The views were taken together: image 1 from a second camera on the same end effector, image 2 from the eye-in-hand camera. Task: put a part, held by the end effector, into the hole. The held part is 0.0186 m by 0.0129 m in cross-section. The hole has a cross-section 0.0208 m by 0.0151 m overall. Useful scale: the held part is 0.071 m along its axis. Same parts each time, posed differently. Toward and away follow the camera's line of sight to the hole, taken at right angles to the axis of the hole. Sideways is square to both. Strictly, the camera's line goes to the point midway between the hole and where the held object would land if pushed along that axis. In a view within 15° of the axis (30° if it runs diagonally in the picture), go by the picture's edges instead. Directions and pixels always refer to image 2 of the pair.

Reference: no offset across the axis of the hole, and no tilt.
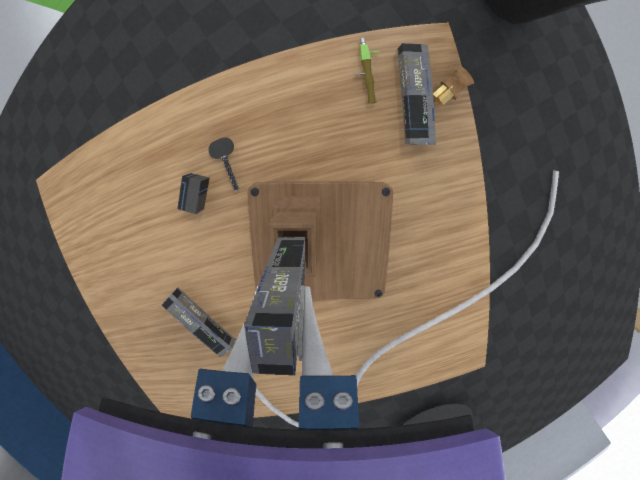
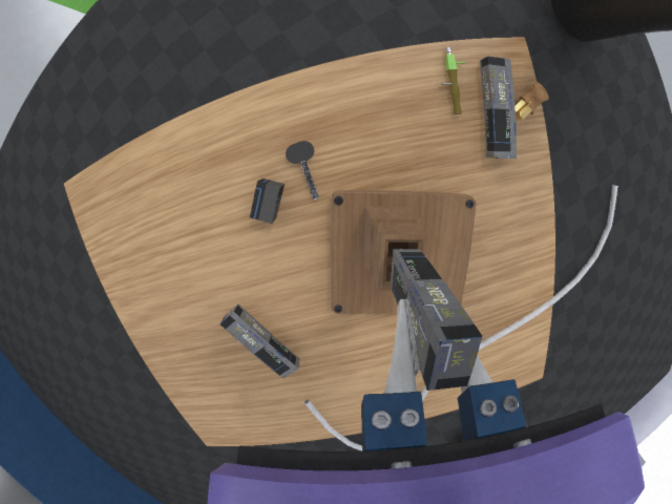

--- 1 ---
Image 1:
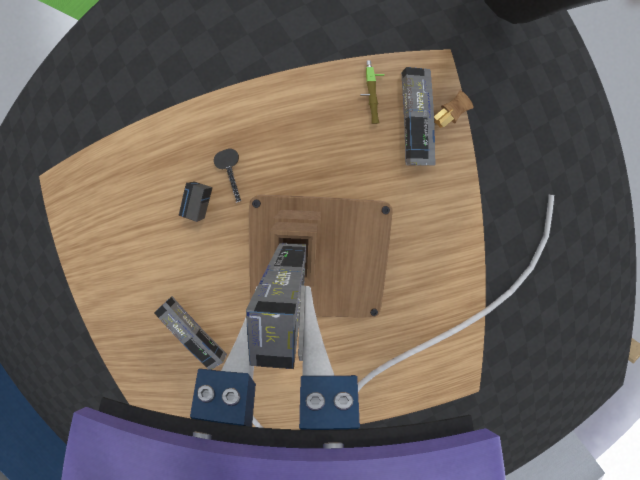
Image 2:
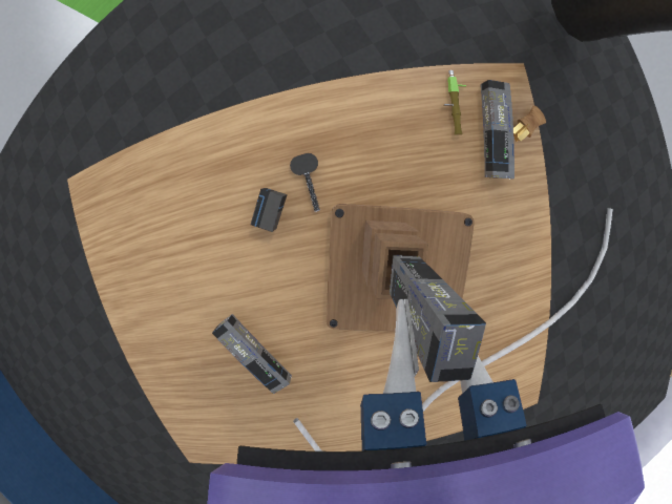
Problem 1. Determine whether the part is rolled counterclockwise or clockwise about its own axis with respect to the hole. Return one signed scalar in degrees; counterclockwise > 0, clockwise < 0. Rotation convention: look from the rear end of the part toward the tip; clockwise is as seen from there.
0

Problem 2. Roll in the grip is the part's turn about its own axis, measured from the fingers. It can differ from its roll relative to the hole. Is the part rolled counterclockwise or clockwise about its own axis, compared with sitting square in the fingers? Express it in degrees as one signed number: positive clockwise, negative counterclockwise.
+3

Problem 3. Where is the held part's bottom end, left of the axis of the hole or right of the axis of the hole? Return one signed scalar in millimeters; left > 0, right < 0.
-0.1

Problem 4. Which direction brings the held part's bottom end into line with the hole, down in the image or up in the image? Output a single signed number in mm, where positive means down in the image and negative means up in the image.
-0.2
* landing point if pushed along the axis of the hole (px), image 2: [402, 272]
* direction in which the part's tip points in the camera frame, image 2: [0.00, -0.24, 0.97]

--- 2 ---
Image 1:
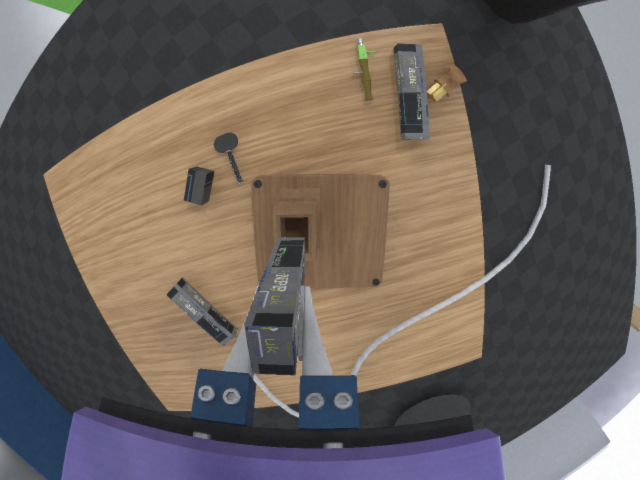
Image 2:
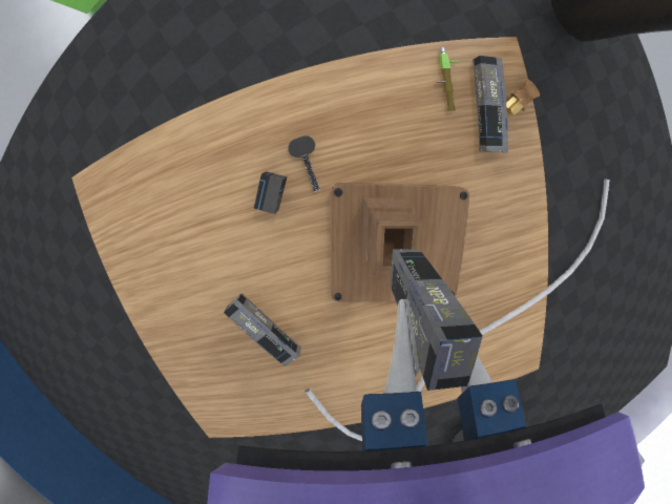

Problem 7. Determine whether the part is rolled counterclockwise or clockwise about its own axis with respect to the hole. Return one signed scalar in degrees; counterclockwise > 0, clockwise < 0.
0

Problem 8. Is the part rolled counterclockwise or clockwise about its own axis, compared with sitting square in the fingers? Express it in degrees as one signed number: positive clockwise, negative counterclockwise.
0

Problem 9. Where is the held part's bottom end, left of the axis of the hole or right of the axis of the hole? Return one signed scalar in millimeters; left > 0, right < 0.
+1.9

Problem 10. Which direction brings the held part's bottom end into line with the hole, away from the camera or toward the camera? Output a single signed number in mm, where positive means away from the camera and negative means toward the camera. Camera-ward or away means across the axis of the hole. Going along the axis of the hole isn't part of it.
-3.1
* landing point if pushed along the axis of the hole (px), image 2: [398, 255]
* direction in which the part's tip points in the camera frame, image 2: [0.00, -0.34, 0.94]

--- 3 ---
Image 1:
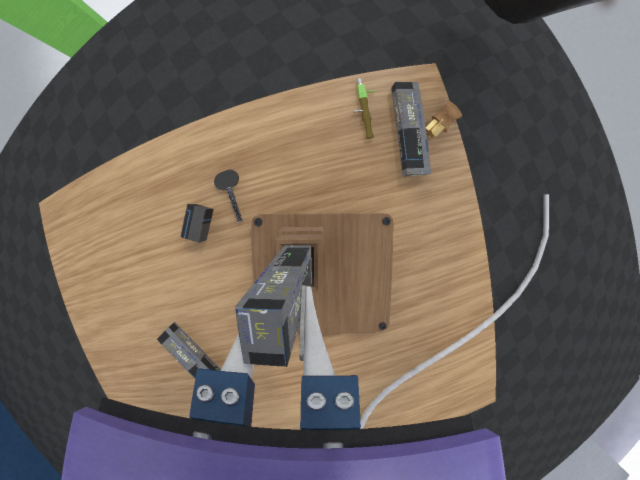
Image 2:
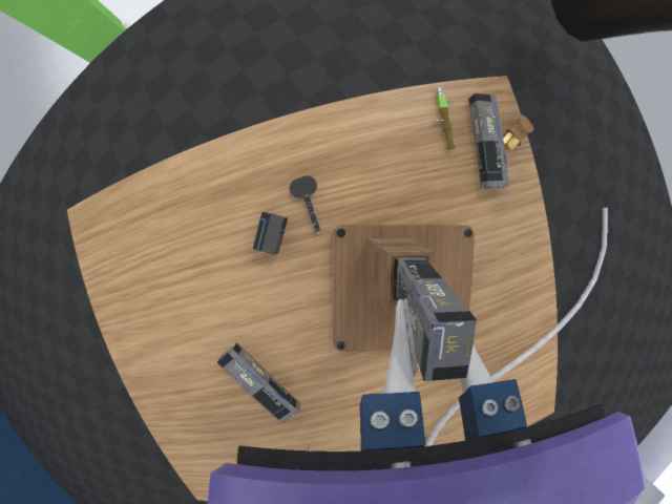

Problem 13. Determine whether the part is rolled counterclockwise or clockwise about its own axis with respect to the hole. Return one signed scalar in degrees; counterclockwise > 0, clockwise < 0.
+1

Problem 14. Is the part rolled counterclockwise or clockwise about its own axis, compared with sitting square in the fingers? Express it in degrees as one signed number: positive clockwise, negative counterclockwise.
-2

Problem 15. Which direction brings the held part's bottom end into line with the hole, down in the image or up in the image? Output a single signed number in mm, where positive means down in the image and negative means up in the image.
+2.6
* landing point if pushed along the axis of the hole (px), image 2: [409, 275]
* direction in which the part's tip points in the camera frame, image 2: [0.08, -0.21, 0.97]

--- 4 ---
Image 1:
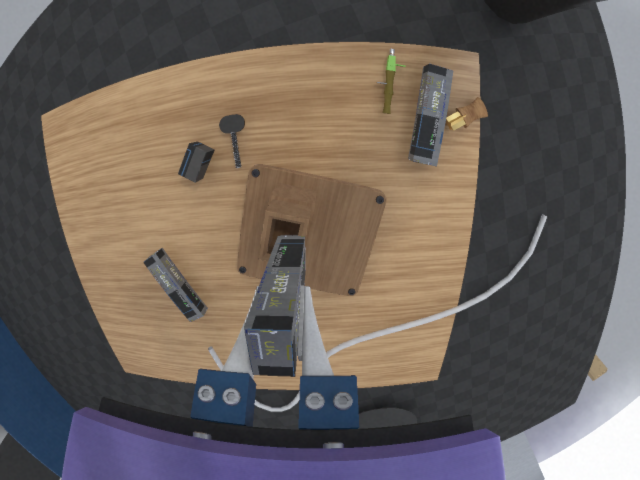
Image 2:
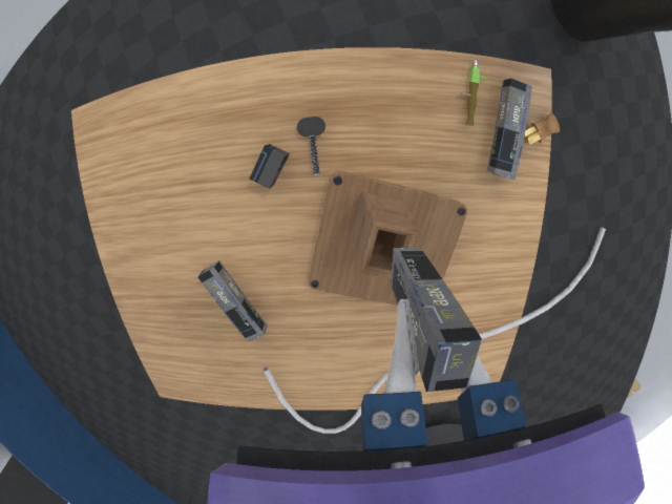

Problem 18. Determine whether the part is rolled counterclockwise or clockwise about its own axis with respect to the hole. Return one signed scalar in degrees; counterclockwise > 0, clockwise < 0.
+12

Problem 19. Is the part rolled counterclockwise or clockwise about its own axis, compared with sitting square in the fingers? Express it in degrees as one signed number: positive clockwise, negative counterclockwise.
0

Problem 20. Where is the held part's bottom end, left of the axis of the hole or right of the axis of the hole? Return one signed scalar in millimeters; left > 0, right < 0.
-5.6

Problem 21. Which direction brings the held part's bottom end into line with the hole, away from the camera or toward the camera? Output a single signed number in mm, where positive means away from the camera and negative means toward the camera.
-3.5
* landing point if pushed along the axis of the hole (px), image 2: [400, 254]
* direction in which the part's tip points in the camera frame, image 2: [0.00, -0.36, 0.93]

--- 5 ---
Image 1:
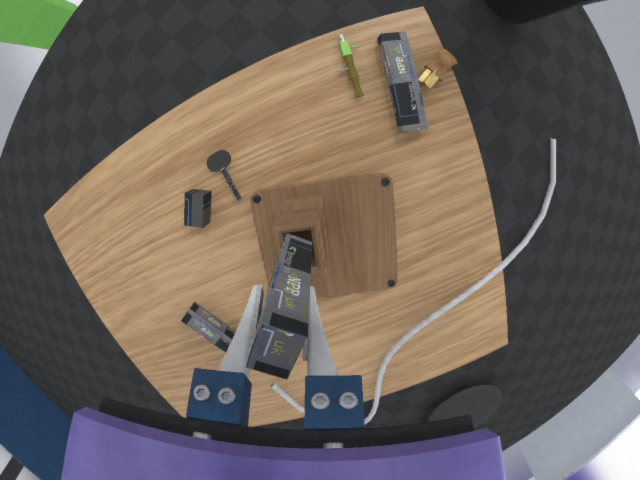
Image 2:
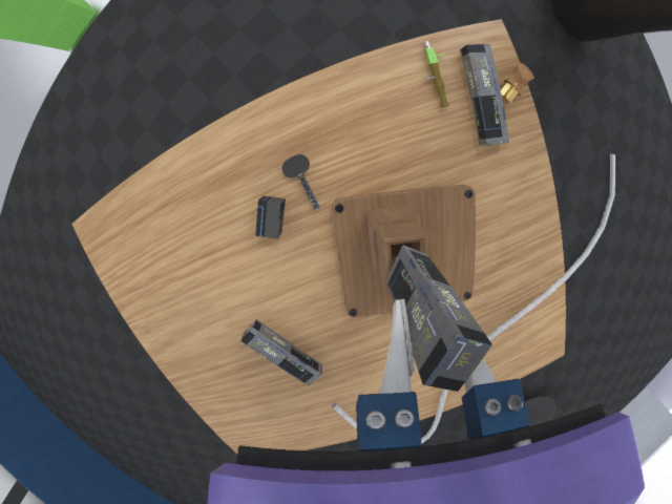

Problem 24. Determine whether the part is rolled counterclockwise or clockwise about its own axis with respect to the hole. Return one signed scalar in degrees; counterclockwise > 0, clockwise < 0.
-29

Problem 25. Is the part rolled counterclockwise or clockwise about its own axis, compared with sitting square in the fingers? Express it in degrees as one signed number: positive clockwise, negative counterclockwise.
+21

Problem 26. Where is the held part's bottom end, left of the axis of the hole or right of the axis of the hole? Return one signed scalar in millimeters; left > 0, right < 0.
+1.1

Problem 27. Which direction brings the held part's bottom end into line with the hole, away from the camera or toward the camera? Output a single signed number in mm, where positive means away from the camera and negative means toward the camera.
+2.7
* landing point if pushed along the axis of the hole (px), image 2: [403, 260]
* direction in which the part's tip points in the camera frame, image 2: [-0.01, -0.35, 0.94]
